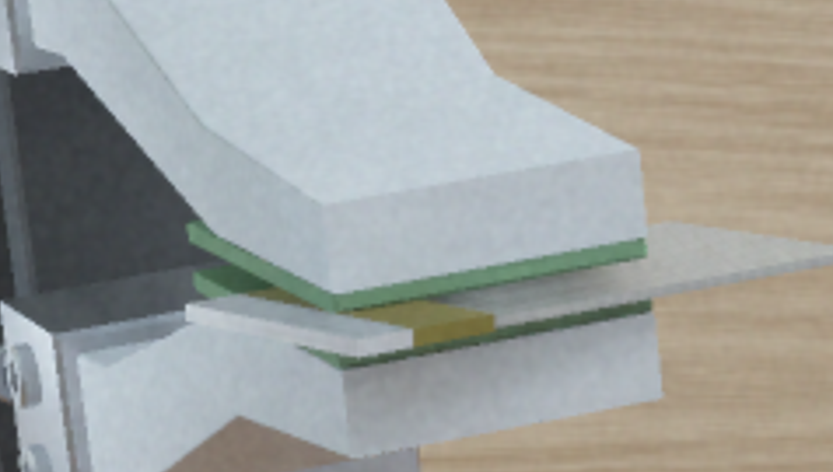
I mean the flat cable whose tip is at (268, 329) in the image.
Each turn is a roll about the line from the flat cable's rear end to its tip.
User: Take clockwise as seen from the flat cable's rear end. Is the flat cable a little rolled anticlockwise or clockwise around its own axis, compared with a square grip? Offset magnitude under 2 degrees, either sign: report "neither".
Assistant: neither
